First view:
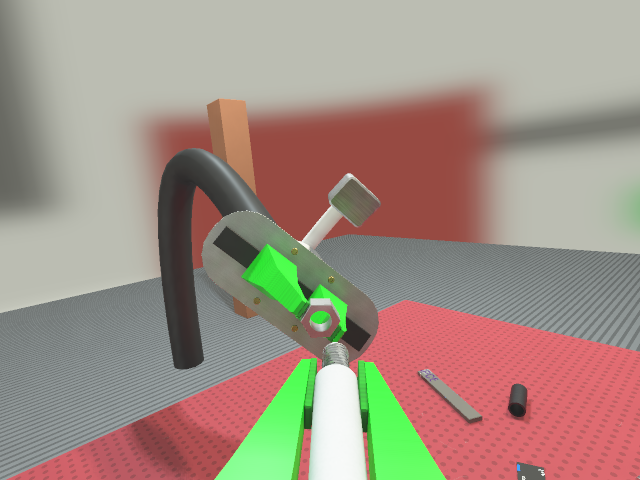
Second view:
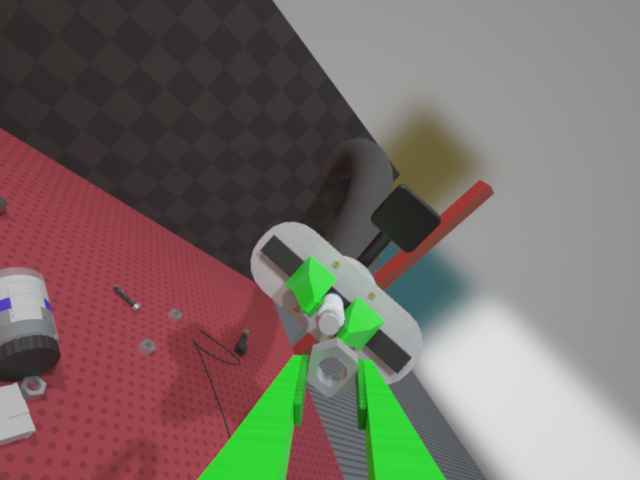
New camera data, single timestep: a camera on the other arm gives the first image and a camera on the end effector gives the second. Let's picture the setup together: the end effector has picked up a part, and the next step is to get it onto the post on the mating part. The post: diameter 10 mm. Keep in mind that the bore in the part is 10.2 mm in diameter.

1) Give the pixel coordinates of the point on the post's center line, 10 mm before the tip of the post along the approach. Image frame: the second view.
(328, 329)

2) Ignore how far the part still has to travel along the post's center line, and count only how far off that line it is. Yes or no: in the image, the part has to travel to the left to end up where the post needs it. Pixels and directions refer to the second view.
Yes

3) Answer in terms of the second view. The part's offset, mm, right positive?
1.9 mm

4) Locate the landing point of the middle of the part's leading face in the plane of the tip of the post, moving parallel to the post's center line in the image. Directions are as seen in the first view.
(318, 362)

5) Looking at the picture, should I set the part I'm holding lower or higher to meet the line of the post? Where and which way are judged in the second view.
higher

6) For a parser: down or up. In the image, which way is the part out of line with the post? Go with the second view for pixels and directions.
down

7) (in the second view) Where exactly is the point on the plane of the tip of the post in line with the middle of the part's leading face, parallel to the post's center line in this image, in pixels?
(333, 341)

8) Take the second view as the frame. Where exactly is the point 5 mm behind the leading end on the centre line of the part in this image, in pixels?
(332, 367)

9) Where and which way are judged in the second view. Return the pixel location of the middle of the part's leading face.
(332, 361)

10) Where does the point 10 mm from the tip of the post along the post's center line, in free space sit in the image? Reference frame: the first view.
(335, 338)

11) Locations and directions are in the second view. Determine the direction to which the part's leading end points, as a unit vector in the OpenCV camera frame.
[0.06, -0.10, 0.99]

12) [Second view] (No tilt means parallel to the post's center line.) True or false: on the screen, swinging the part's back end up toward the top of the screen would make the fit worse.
False

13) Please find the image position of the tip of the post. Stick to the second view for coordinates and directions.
(329, 324)

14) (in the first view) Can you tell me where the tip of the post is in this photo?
(335, 353)

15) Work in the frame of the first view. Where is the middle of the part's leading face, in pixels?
(320, 321)

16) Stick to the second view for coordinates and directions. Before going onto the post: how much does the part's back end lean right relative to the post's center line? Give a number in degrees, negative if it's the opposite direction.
-0.4

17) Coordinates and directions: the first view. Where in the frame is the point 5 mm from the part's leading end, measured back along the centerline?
(320, 317)

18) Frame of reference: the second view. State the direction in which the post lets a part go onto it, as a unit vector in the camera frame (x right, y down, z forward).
[0.05, 0.03, 1.00]

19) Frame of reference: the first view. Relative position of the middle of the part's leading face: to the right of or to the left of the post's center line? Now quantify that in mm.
Left, 6.3 mm

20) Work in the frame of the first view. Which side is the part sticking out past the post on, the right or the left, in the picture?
left
